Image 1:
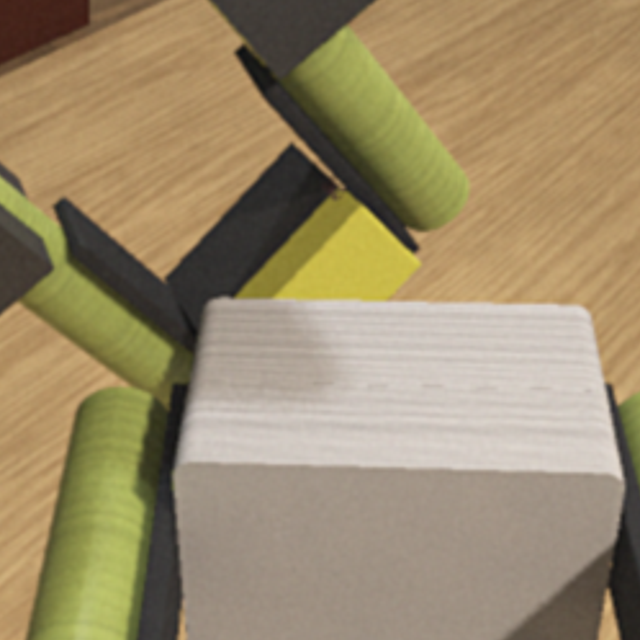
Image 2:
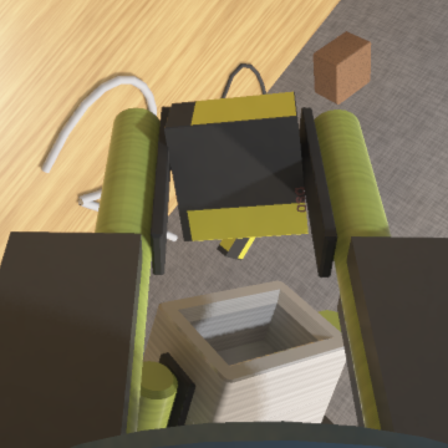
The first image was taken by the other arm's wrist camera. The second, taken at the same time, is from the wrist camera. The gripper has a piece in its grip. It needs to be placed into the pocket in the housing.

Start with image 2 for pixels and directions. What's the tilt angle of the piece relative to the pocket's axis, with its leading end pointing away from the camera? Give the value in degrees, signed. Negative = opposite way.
12

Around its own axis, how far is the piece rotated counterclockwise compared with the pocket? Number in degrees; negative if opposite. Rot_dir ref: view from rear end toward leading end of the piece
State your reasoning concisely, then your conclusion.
Across its leading end, its midline runs from (186, 226) to (306, 218)
Matched to the pocket, that would run from (198, 248) to (289, 198)
So it's rolled about 41° clockwise
So: -41

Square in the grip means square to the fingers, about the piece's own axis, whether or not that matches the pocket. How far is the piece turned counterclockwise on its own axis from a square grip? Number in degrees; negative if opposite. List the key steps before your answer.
Across its leading end, its midline runs from (186, 226) to (306, 218)
Square in the fingers, that would run from (186, 228) to (306, 215)
So it's rolled about 4° clockwise
So: -4

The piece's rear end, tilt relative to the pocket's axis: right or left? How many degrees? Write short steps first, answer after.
Leading end at (245, 222)
20 mm back along its center line: (233, 130)
If it were straight, that would be at (276, 129)
The difference has a component of 38.6 px left
At about 5.39 px/mm, that's 38.6 / 5.39 = 7.2 mm
Its rear end leans asin(7.2 / 20) = 21° that way, so its leading end points right
So: left, 21 degrees

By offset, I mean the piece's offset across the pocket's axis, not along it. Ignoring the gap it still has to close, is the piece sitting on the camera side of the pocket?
Yes

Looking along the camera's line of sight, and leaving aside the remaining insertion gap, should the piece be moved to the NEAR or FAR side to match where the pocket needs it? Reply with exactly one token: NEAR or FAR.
FAR
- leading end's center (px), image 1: (320, 311)
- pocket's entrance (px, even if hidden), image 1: (391, 401)
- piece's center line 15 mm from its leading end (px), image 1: (278, 263)
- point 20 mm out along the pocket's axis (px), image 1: (391, 289)
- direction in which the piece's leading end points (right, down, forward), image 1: [0.31, 0.44, -0.84]
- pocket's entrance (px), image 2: (257, 323)
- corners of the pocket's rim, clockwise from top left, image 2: (191, 314), (279, 295), (321, 332), (231, 357)
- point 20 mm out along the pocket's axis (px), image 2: (286, 240)
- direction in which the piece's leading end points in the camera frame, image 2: [0.15, 0.91, 0.39]
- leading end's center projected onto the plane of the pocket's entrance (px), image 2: (215, 315)
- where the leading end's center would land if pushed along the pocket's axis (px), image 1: (312, 436)

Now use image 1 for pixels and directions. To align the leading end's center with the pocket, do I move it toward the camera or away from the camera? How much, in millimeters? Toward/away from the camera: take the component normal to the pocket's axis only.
toward, 4.8 mm
